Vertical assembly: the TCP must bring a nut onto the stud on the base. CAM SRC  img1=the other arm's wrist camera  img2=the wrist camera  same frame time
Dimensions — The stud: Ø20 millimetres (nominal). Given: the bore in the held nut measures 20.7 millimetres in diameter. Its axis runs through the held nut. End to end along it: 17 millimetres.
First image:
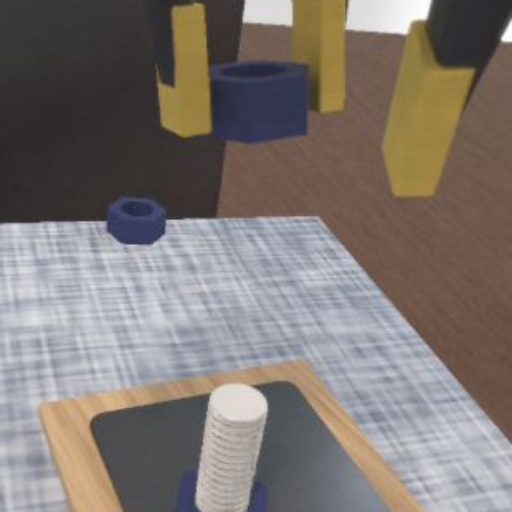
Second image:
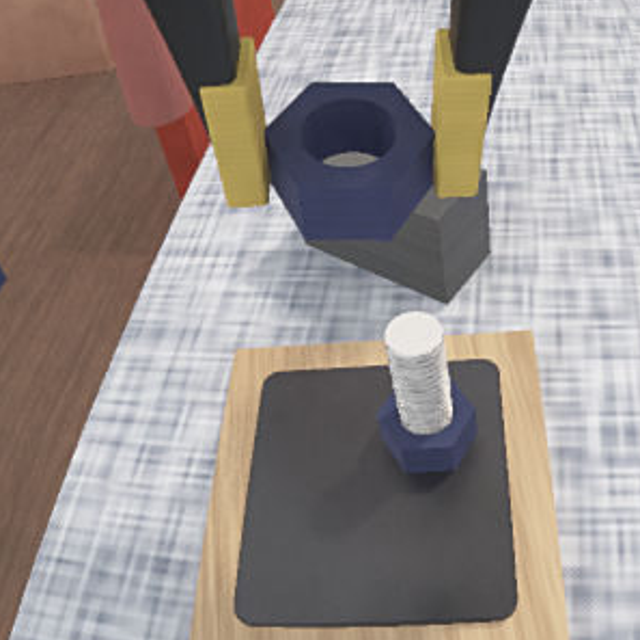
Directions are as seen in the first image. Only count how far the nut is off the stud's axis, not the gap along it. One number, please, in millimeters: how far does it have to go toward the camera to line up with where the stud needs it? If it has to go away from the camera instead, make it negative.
+26.6 mm
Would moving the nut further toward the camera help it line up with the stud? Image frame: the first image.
Yes
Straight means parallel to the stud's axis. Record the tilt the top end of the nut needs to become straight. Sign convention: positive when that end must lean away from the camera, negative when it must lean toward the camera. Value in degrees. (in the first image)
-5°
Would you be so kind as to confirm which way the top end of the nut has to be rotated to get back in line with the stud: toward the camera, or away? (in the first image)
Toward
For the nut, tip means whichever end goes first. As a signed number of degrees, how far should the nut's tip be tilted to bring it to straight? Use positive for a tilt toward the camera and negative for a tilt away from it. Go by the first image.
-5°
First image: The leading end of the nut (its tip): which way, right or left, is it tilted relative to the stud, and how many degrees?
Right, 11°
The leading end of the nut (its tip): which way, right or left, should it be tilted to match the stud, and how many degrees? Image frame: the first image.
Left, 11°
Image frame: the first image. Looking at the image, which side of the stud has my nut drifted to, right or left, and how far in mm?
Left, 8.6 mm
